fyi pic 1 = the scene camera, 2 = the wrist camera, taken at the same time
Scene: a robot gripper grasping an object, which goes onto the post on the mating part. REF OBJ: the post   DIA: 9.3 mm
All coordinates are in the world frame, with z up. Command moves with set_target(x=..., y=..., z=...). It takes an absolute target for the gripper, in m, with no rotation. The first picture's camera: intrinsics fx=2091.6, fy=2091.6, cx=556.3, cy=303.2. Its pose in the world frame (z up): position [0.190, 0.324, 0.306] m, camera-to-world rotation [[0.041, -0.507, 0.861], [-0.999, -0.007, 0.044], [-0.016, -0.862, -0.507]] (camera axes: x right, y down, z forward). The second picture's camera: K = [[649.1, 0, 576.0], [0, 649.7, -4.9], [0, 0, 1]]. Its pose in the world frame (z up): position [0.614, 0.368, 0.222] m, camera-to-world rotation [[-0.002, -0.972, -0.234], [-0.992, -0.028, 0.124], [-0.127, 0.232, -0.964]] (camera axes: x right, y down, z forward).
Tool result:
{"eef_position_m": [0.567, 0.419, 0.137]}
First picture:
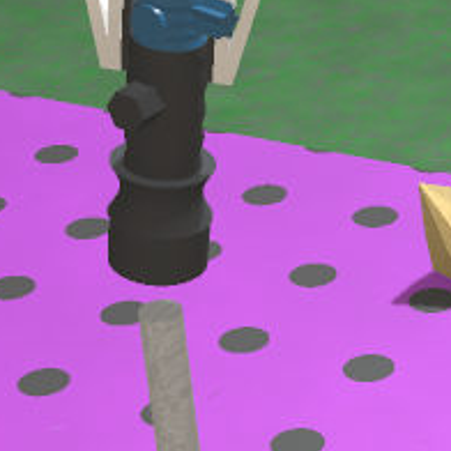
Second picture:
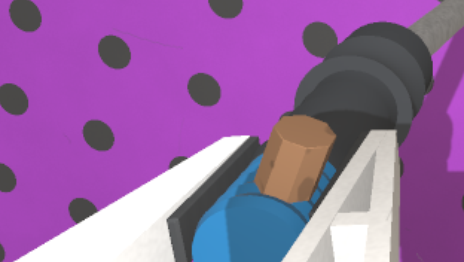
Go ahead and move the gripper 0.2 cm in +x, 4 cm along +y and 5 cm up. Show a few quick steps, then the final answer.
Now at [0.567, 0.419, 0.137]
Move by [0.002, 0.040, 0.050]
x: 0.567 + 0.002 = 0.569
y: 0.419 + 0.040 = 0.459
z: 0.137 + 0.050 = 0.187
So: set_target(x=0.569, y=0.459, z=0.187)
